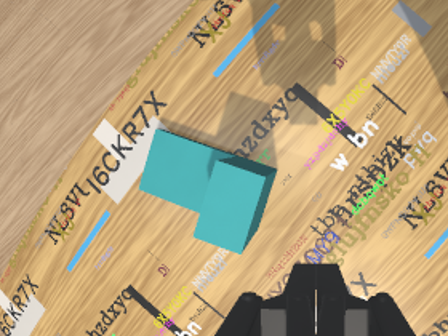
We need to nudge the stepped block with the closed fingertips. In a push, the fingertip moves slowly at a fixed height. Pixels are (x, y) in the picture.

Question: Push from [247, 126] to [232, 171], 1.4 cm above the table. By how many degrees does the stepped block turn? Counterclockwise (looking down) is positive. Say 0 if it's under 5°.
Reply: 0
